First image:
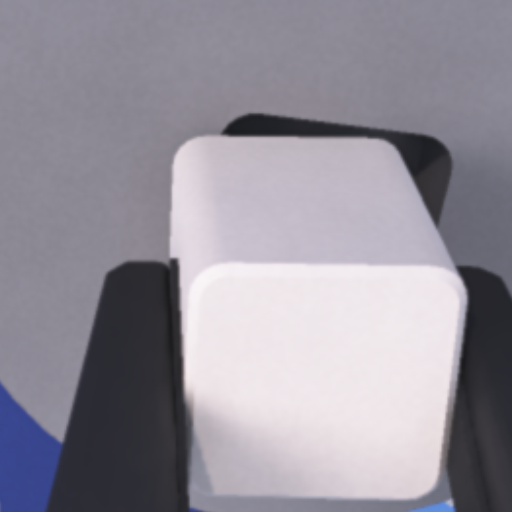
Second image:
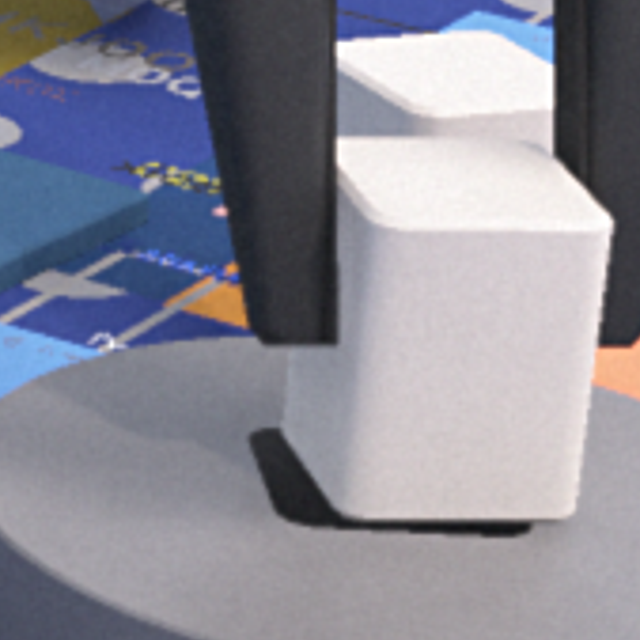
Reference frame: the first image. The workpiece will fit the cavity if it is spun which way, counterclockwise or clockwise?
clockwise

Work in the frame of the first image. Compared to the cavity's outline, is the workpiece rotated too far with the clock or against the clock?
against

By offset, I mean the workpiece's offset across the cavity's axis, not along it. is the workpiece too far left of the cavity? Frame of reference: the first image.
yes

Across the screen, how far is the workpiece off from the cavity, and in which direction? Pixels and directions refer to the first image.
4.2 mm to the left

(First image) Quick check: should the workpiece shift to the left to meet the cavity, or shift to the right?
It should shift to the right.
